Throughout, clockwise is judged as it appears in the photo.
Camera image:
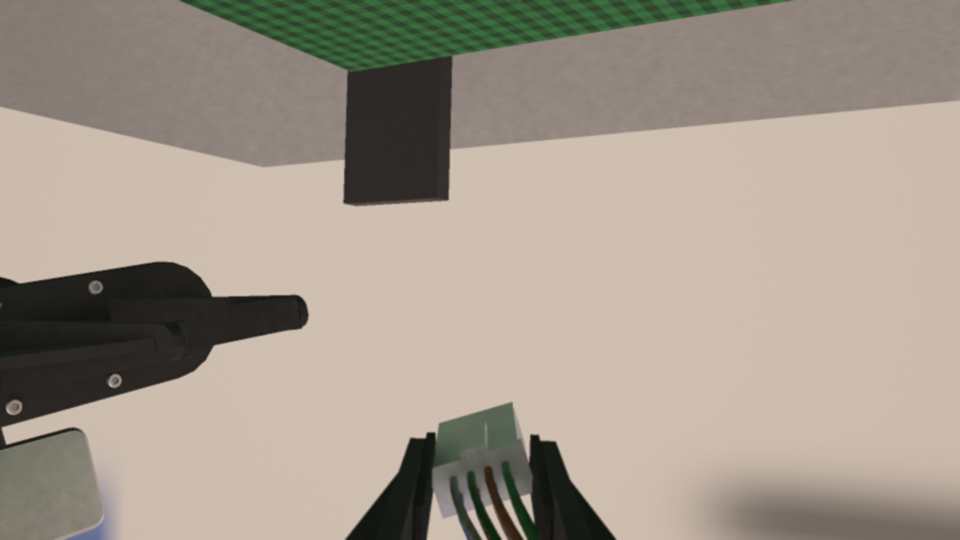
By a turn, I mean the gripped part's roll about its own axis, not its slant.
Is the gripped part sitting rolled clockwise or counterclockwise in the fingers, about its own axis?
counterclockwise
